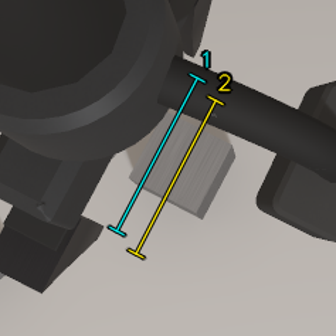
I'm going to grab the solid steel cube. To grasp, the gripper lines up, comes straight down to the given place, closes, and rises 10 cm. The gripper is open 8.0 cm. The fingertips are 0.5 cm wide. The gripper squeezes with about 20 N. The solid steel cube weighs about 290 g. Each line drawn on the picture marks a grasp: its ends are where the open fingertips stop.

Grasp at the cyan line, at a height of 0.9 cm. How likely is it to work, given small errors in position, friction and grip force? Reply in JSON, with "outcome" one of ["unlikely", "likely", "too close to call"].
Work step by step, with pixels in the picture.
Open fingertips: (116, 231) and (197, 78)
Way in: clear.
The fingers overlap it by 2.4 cm from their tips.
Width at the pads: 3.2 cm
Once gripped, the pads press on it head-on.
Weight: about 290 g
Center of mass: (184, 166), 1.6 cm horizontally from the middle of where it's gripped
The pads can hold that.
Answer: {"outcome": "likely"}
